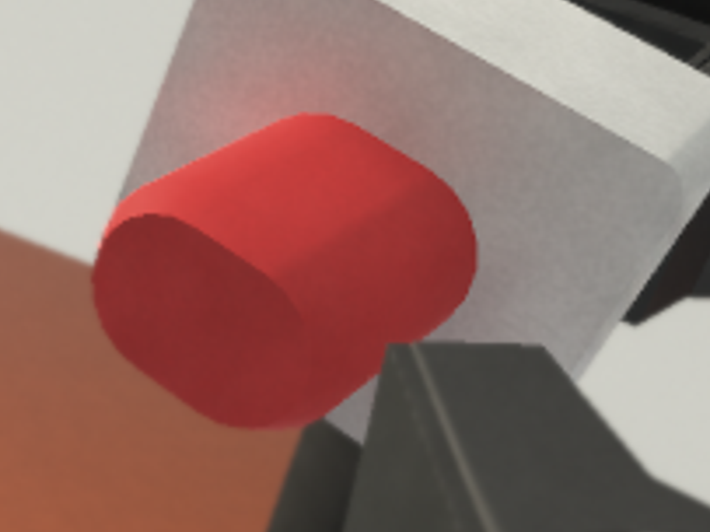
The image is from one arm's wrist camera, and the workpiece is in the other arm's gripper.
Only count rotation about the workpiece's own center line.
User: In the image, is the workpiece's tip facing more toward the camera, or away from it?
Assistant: toward
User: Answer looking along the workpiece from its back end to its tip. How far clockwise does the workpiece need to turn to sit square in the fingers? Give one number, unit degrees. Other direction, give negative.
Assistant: 8
